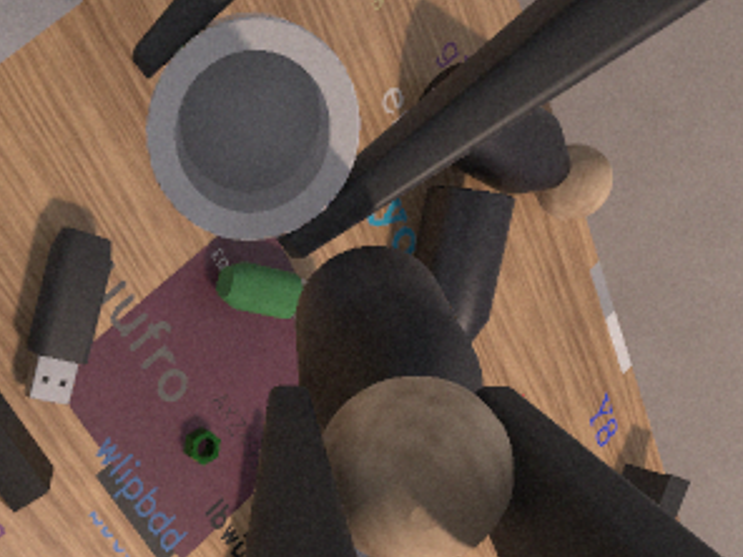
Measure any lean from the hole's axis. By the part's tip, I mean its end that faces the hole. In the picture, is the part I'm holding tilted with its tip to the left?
No

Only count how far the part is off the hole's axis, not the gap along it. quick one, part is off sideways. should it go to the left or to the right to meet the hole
to the left

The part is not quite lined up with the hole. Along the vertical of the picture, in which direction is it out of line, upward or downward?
Downward
